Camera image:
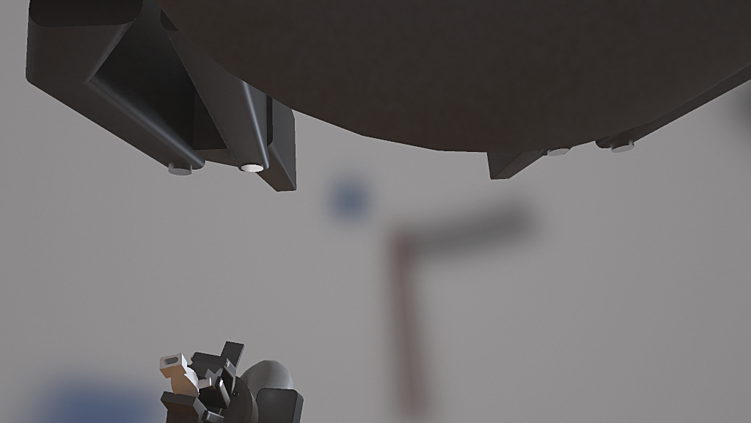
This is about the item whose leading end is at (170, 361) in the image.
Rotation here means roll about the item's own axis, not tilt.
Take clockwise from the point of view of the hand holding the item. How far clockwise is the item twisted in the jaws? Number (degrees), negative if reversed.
26
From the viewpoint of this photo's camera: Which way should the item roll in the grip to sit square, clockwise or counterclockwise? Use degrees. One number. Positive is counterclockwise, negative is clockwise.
-26
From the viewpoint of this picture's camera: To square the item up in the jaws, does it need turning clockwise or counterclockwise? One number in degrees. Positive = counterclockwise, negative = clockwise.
-26
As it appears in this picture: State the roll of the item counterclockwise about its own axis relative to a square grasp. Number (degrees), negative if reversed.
26
